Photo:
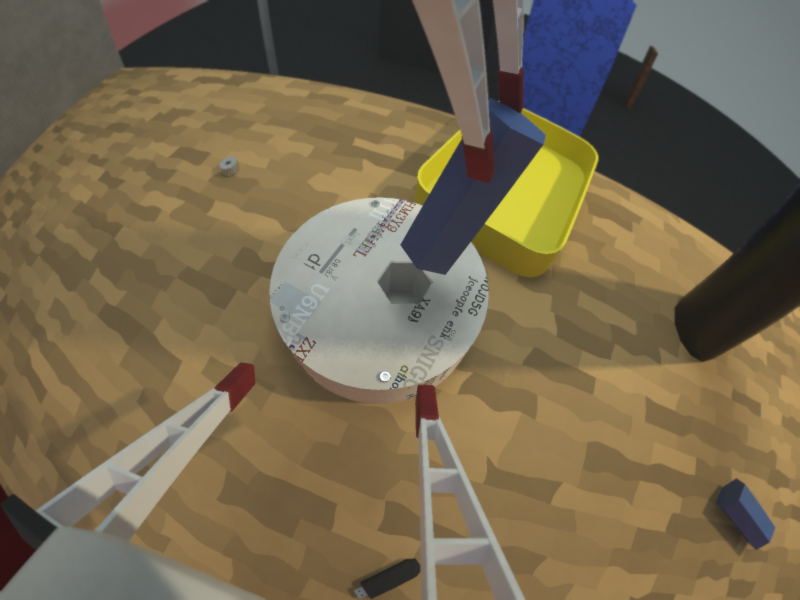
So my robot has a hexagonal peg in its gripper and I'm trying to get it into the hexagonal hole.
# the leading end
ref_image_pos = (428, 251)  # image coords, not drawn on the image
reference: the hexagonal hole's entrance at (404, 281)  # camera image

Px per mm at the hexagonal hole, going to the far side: 1.3
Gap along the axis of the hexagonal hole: 40.0 mm
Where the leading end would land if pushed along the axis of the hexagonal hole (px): (420, 285)
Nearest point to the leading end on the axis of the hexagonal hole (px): (409, 246)
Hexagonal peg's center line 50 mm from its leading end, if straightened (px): (441, 190)

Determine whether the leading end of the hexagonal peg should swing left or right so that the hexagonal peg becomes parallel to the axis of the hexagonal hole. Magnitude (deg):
Right, 17°

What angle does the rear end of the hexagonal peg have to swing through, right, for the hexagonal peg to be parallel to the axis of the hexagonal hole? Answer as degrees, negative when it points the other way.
-17

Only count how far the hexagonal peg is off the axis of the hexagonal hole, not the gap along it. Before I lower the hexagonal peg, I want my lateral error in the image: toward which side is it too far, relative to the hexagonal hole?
The right.

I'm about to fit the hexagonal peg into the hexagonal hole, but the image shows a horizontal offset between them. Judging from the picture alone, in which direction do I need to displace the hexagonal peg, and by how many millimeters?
Left, 11.1 mm.

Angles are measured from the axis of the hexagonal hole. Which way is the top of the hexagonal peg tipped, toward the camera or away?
away
